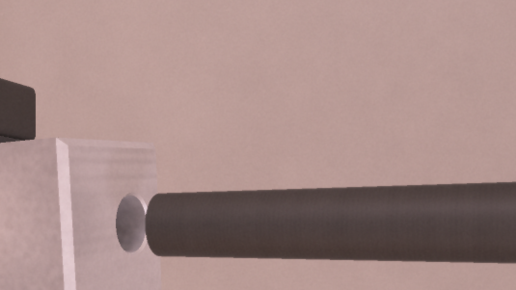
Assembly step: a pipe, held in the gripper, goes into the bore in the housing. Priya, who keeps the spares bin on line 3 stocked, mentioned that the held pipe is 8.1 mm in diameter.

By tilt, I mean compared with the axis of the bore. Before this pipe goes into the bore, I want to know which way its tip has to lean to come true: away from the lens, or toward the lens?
Away from the lens
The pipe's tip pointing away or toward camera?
toward
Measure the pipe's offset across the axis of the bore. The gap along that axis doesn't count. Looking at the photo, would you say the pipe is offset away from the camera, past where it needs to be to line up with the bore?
No
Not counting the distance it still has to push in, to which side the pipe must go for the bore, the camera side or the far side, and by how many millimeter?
To the far side, 7 mm.
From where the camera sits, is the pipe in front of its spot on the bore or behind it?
in front
